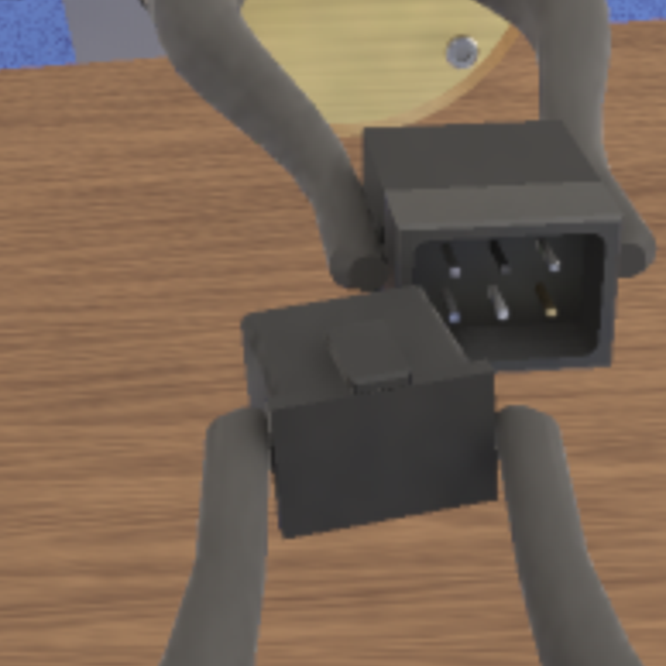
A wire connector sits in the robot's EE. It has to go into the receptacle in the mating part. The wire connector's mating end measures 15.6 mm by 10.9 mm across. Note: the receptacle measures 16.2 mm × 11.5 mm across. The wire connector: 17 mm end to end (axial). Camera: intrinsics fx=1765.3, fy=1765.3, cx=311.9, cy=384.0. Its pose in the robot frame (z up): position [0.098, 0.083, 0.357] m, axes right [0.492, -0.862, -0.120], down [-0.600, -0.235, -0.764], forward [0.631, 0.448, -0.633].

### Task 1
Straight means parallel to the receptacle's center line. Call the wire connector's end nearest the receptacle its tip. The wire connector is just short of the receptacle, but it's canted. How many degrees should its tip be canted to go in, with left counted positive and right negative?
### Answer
-7°
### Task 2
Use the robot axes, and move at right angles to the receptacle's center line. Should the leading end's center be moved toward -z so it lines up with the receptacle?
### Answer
No
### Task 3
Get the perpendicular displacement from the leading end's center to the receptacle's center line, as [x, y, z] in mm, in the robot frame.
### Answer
[9.2, -11.8, 1.9]
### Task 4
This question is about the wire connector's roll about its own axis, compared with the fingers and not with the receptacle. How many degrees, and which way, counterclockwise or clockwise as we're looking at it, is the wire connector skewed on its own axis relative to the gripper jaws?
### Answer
4 degrees counterclockwise
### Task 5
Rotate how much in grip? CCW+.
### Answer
-4°
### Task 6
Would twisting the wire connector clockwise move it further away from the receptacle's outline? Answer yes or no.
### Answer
No
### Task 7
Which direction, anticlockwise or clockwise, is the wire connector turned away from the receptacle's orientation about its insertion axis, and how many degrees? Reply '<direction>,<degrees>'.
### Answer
anticlockwise,4
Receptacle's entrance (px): (507, 299)
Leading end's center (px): (336, 355)
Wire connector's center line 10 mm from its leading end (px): (364, 411)
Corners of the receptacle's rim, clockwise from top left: (413, 241), (607, 232), (598, 355), (411, 365)
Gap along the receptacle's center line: 1 mm
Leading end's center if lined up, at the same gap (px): (510, 305)
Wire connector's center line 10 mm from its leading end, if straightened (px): (349, 412)
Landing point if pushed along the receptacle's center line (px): (334, 349)
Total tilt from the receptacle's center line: 7°
